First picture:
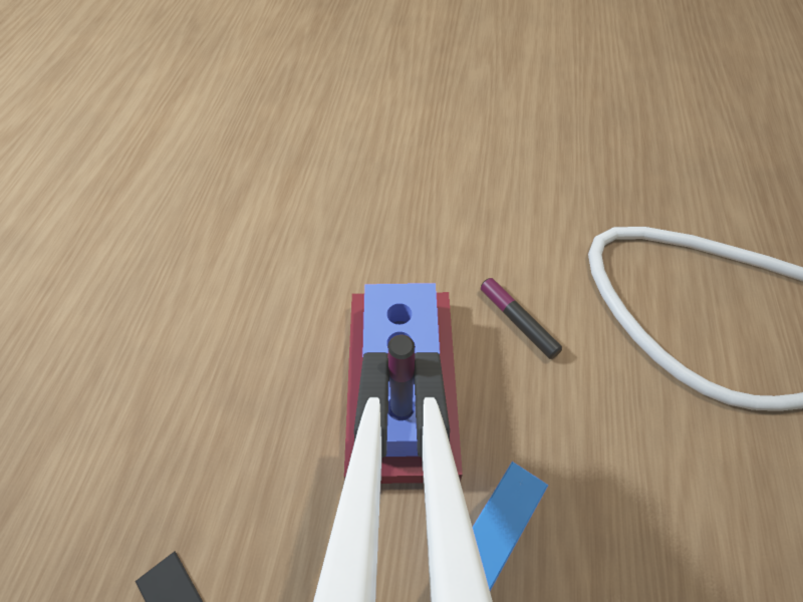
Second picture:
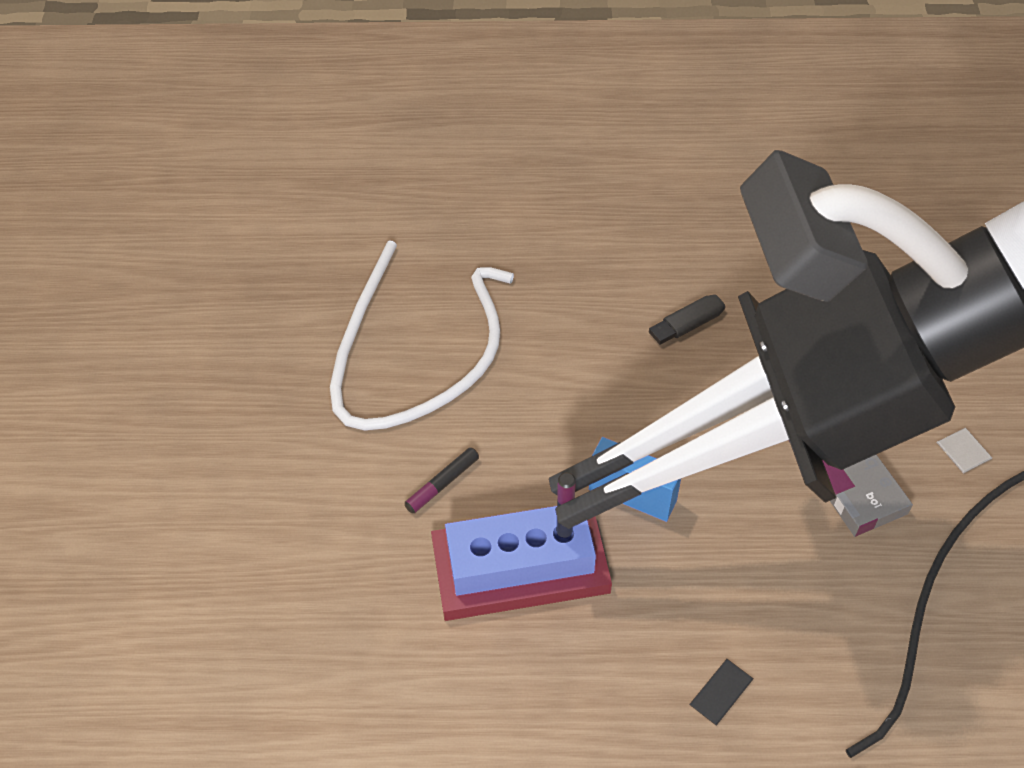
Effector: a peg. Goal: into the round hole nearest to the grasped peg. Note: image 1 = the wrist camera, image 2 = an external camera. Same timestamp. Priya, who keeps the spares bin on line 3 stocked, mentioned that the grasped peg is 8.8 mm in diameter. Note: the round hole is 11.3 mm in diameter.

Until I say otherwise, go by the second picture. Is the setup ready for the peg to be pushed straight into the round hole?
Yes. It's lined up and straight, so slide it straight in.
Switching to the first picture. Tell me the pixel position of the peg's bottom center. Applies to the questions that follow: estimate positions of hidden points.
(401, 406)
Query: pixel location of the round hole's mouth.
(400, 407)
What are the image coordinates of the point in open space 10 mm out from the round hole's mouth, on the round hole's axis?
(400, 397)
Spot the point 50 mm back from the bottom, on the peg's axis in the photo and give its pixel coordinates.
(401, 347)
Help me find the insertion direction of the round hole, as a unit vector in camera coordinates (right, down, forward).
[0.01, 0.54, 0.84]
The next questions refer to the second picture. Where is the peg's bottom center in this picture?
(564, 530)
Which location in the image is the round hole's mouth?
(563, 533)
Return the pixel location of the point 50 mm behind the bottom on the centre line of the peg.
(566, 481)
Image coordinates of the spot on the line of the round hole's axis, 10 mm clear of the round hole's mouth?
(563, 524)
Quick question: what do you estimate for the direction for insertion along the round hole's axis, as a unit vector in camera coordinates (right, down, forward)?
[0.01, 0.58, 0.81]
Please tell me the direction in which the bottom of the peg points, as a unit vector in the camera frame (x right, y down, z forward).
[0.01, 0.59, 0.81]
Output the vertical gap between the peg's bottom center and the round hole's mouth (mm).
1.9 mm
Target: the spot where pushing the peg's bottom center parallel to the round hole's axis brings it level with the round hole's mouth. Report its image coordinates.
(564, 532)
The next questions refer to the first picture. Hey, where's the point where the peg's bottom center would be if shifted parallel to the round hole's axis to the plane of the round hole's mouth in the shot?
(401, 408)
